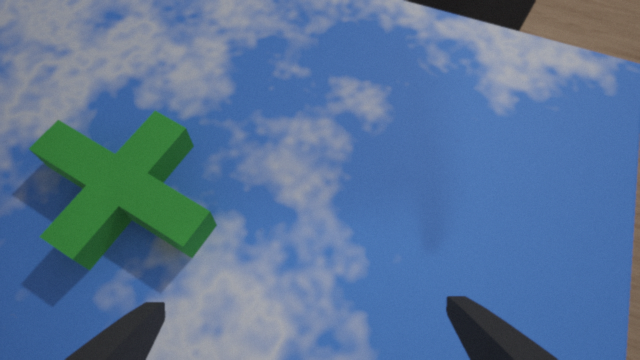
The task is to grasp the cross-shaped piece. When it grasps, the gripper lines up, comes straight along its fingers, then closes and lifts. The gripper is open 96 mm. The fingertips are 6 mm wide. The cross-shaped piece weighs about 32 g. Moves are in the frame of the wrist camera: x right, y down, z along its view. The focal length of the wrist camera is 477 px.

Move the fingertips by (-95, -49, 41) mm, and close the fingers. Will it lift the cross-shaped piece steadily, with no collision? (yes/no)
yes
